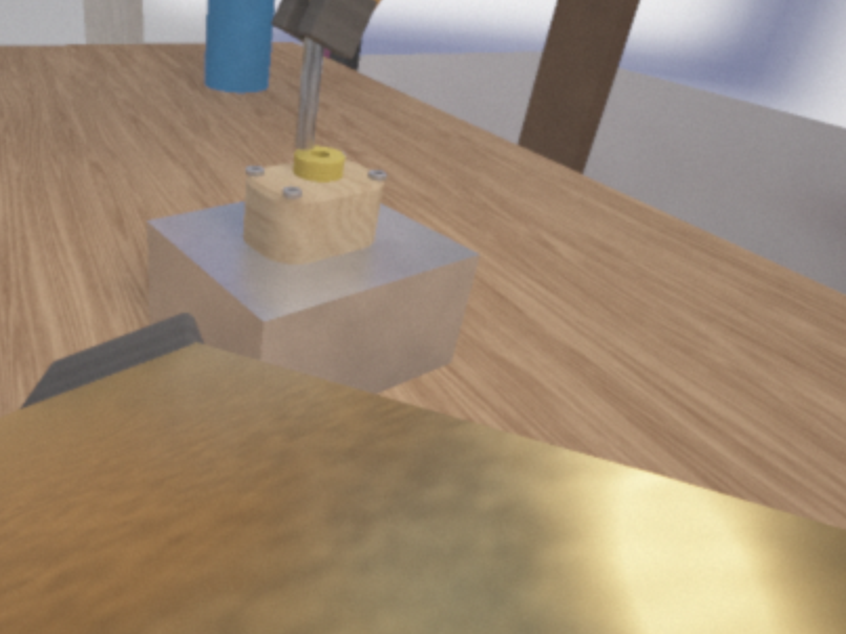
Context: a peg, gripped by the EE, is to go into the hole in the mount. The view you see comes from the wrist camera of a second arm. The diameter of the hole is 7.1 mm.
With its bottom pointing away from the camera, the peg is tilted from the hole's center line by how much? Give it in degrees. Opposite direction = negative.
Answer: 0
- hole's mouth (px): (320, 153)
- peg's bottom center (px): (303, 147)
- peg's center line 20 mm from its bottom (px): (309, 88)
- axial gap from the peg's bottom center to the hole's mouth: 2.0 mm
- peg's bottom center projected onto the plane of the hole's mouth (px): (303, 152)
